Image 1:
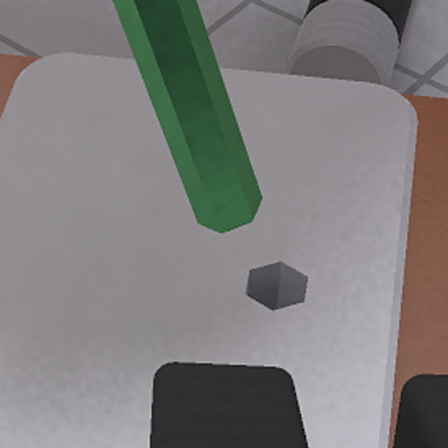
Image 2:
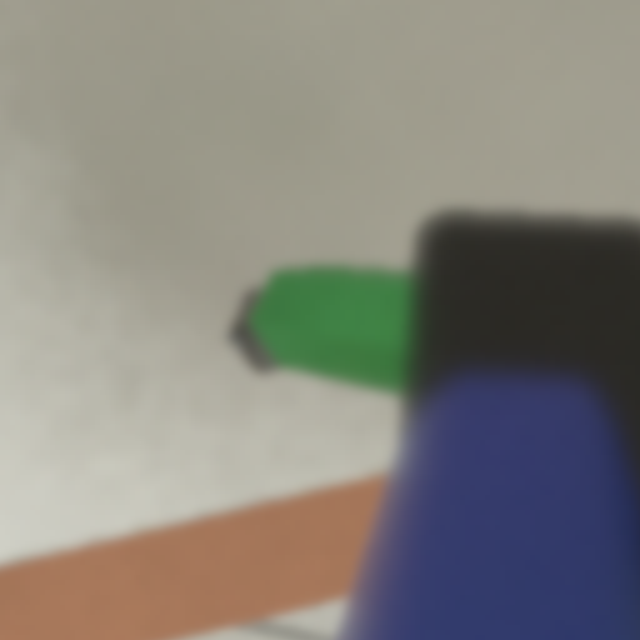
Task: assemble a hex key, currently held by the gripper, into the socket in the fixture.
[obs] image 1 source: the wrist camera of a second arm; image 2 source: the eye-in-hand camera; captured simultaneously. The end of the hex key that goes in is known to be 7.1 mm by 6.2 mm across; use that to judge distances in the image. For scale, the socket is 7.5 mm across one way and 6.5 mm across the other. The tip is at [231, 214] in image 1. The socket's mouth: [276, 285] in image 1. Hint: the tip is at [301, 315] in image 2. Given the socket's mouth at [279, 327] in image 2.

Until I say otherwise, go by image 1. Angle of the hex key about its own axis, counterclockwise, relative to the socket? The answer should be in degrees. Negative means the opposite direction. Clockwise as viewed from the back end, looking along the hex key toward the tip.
-7.9

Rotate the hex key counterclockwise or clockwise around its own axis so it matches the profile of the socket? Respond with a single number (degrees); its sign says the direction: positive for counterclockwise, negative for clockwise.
+7.9

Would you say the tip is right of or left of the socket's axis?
left

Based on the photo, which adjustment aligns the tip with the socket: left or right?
right

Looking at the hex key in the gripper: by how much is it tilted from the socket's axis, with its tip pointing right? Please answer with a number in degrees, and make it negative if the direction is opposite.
+18.9

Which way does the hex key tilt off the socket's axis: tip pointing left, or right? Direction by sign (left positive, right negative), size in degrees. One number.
-18.9

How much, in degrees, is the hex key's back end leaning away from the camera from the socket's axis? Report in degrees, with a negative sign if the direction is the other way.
+7.1

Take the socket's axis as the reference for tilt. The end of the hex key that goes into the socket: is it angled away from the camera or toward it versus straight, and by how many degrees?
Toward the camera, 7.1°

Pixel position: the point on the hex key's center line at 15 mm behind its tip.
[187, 91]

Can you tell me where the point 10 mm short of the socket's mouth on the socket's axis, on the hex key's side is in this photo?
[283, 219]

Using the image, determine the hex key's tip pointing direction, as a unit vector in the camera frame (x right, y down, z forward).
[0.34, 0.68, 0.65]

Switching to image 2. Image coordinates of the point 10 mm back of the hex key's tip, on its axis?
[349, 323]

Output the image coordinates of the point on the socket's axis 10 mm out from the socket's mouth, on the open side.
[317, 387]

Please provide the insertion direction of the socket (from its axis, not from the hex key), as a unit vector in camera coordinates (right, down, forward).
[-0.29, -0.38, 0.88]

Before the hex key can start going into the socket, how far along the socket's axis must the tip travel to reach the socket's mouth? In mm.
10.3 mm

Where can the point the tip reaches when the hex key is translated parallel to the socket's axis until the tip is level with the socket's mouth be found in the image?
[262, 256]

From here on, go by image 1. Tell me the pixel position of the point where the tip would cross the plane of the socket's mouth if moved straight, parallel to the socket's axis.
[227, 282]
